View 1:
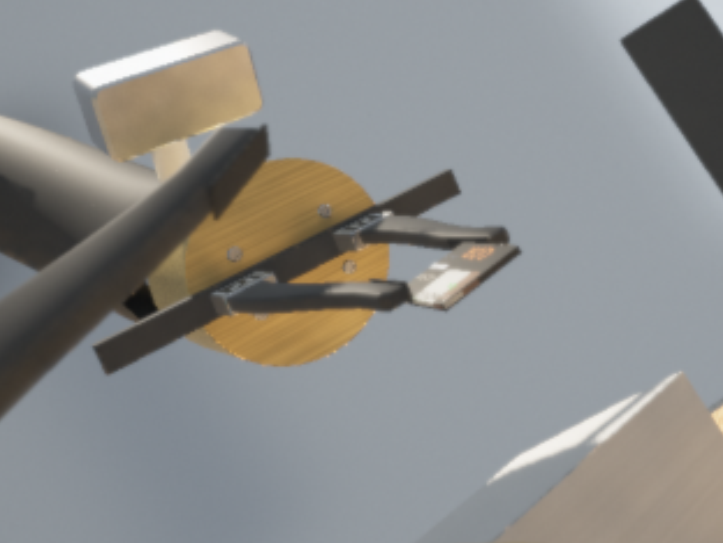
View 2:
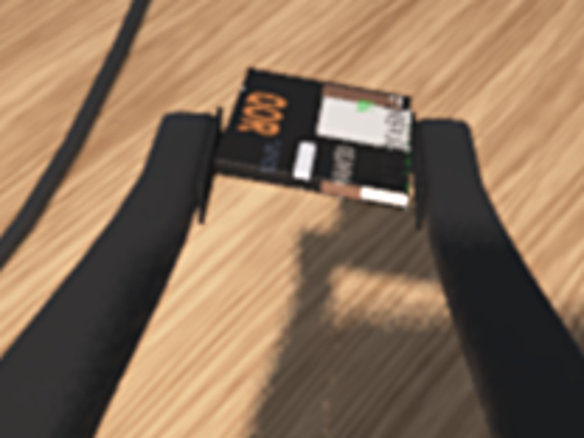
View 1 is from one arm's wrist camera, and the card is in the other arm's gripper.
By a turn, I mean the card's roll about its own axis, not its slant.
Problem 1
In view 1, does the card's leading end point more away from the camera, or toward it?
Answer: toward

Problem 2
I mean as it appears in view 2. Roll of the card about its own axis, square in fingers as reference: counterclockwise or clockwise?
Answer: clockwise

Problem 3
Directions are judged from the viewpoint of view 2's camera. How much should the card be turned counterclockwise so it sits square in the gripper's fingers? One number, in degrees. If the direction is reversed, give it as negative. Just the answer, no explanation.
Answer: 8.3
